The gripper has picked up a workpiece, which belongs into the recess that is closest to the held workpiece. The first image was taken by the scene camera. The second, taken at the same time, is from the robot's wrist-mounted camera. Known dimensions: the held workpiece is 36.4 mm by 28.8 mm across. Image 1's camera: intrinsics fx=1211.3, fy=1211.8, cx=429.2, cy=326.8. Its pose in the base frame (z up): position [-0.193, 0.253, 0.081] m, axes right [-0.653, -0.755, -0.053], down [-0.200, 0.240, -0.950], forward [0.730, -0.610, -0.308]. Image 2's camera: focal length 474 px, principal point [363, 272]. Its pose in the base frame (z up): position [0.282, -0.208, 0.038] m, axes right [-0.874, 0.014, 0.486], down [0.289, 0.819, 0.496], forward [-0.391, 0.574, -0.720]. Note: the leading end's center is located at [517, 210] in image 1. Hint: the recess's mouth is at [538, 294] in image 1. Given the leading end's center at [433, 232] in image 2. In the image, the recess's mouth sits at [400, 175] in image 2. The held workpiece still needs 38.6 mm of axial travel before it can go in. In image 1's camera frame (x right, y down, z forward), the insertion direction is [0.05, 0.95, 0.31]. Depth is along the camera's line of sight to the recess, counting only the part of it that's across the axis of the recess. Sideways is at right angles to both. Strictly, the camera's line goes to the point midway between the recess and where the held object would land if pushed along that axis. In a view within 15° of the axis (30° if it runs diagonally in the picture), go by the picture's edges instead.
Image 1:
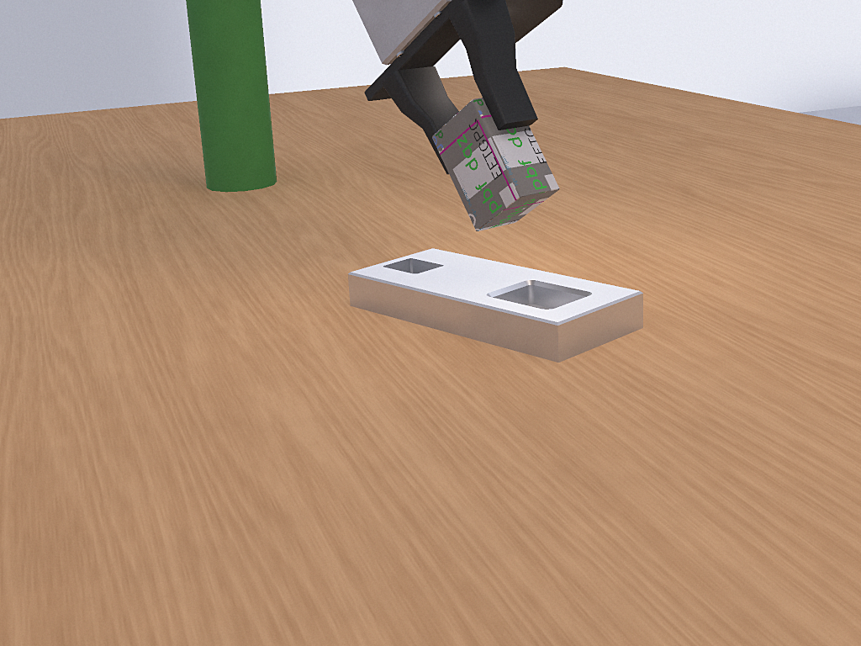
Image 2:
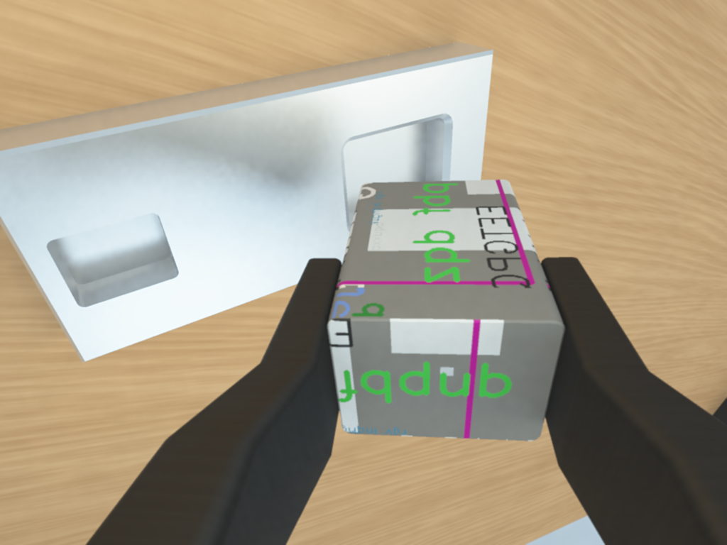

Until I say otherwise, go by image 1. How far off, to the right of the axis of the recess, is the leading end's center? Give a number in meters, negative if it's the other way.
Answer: -0.0089
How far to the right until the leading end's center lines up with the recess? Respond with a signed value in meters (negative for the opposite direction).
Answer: 0.0089
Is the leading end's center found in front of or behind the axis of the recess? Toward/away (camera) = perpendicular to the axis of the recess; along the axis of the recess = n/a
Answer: behind
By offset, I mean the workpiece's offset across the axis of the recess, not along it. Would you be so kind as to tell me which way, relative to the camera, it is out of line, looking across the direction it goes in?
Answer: Away from the camera
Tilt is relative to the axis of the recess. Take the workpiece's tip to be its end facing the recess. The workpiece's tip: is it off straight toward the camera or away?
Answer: Toward, by 26.3°.
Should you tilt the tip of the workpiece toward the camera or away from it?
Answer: away
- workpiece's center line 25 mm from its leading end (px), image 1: [495, 164]
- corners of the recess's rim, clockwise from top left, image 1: [488, 294], [530, 280], [590, 293], [548, 308]
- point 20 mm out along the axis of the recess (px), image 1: [537, 253]
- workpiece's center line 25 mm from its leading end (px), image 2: [436, 289]
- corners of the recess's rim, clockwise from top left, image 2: [345, 144], [448, 118], [444, 200], [352, 231]
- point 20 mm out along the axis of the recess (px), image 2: [435, 198]
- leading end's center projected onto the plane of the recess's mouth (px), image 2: [361, 179]
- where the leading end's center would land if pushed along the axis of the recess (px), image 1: [520, 287]
